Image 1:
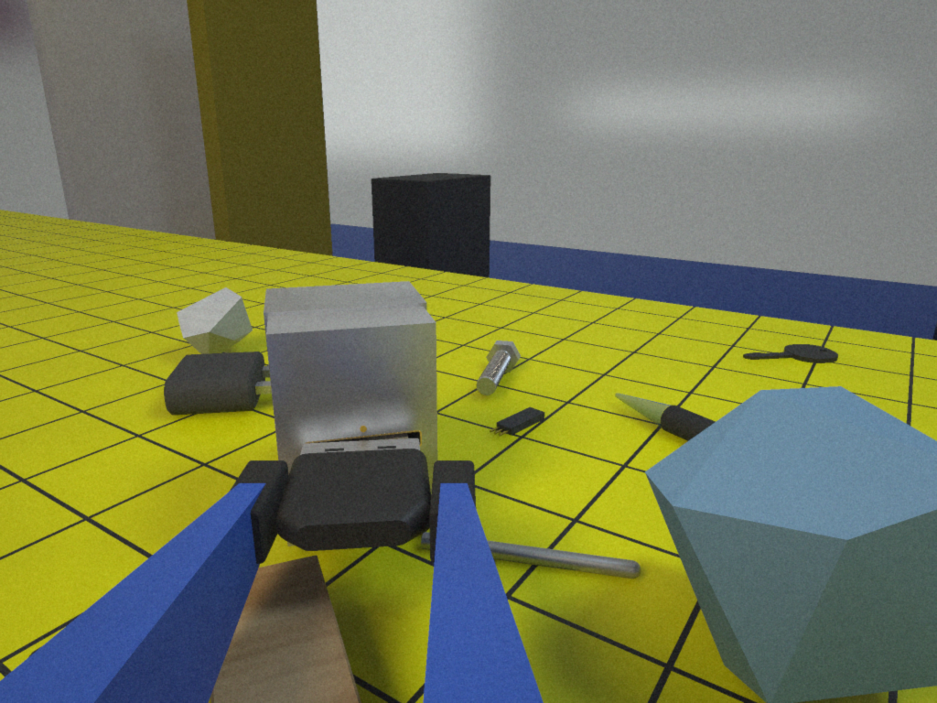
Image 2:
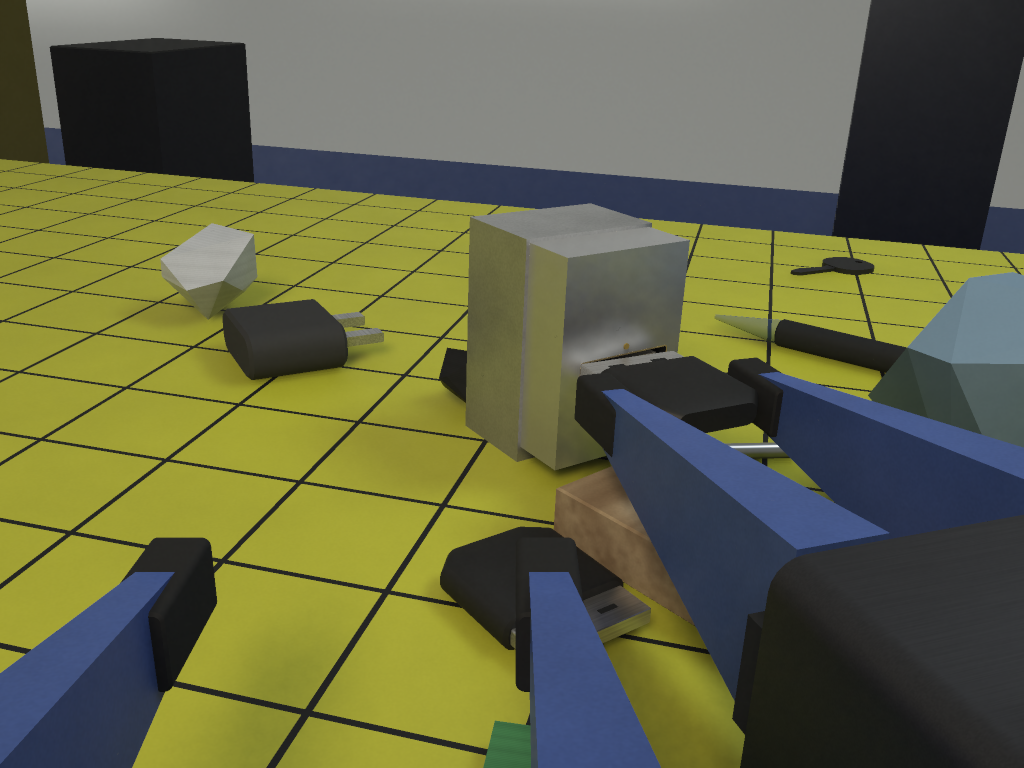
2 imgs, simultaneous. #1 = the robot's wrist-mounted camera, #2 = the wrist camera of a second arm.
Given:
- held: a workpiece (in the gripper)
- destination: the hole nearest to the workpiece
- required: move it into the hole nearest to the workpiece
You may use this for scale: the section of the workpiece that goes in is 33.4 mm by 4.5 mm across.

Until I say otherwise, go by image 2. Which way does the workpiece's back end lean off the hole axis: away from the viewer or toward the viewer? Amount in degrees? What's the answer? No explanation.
8° toward
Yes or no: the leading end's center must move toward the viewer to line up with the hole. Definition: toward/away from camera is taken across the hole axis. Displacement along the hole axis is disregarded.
no
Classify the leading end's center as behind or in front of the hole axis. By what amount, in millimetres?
1.0 mm in front
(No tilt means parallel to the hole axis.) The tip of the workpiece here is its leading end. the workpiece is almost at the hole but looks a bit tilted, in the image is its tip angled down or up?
its tip is angled up.
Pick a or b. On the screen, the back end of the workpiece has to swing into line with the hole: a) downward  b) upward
b
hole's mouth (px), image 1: (364, 444)
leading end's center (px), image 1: (361, 447)
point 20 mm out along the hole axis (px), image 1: (372, 477)
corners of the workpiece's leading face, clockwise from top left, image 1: (302, 443), (419, 437), (419, 451), (304, 457)
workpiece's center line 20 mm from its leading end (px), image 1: (358, 481)
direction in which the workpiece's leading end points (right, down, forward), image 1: [-0.10, -0.31, 0.95]
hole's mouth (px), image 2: (624, 362)
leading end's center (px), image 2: (627, 363)
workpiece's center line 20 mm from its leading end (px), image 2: (664, 386)
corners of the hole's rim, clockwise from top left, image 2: (581, 364), (666, 345), (664, 359), (580, 379)
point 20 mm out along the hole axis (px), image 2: (668, 384)
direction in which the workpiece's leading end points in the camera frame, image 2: [-0.43, -0.35, 0.83]
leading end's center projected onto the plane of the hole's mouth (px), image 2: (622, 361)
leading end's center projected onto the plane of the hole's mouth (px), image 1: (360, 443)
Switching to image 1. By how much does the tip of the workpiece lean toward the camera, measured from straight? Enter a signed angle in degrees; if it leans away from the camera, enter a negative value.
-2°
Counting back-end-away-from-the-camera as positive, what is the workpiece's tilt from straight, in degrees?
-2 degrees
